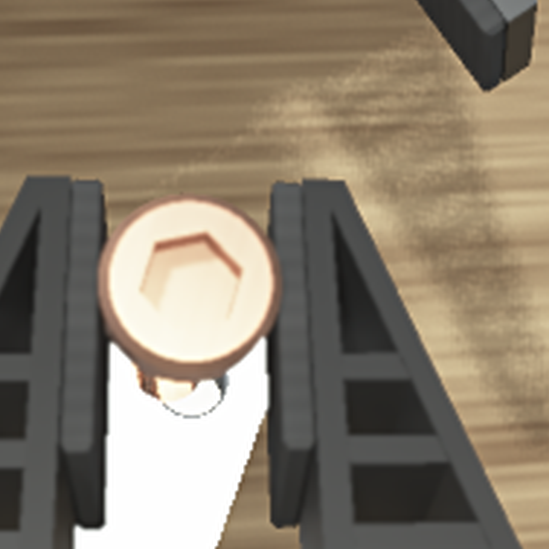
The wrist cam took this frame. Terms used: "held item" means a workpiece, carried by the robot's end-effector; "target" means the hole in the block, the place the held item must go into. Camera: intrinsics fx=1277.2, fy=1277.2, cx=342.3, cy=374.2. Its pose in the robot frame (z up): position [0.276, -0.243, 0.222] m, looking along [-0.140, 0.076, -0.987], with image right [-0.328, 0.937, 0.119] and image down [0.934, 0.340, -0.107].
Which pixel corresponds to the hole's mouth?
[191, 380]
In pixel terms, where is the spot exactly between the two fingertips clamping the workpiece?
[188, 236]
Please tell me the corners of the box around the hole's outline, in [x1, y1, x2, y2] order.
[157, 347, 225, 414]
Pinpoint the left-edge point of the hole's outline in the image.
[157, 380]
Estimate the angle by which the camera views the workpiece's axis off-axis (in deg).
7°
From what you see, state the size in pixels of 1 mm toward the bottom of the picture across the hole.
7.3
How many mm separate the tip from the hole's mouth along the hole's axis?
Can't tell exactly when looking along the axis: probably 32 to 50 mm. A side view would help.
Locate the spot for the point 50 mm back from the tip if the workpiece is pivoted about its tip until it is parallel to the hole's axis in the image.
[153, 280]
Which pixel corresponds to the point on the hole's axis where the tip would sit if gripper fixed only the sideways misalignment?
[192, 344]
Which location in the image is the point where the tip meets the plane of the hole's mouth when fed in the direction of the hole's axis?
[171, 397]
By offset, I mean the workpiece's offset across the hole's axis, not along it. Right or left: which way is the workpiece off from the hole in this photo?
It's off to the left.
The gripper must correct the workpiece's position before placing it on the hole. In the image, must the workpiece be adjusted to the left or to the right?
To the right
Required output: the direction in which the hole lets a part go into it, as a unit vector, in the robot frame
[0.00, 0.00, -1.00]
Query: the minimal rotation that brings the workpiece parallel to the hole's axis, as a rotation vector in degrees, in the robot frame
[3, 1, 0]
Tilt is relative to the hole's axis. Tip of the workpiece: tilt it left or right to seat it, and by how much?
Right by 3°
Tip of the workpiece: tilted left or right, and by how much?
Left by 3°
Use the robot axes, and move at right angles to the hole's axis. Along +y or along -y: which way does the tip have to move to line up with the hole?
+y
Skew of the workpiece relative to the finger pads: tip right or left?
left
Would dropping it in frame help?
No
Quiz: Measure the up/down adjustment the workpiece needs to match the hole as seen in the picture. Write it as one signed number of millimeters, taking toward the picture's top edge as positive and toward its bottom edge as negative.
+2 mm
